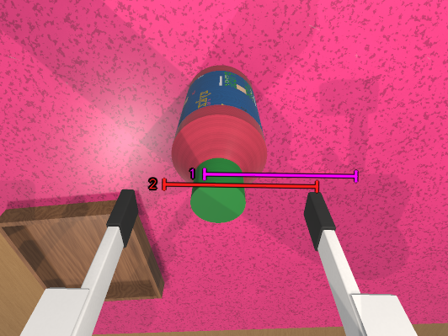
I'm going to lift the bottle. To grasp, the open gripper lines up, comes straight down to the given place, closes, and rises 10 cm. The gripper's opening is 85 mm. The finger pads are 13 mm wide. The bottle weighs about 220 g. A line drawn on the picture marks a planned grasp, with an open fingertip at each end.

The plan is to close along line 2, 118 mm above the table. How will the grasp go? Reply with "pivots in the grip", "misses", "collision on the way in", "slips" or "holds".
holds
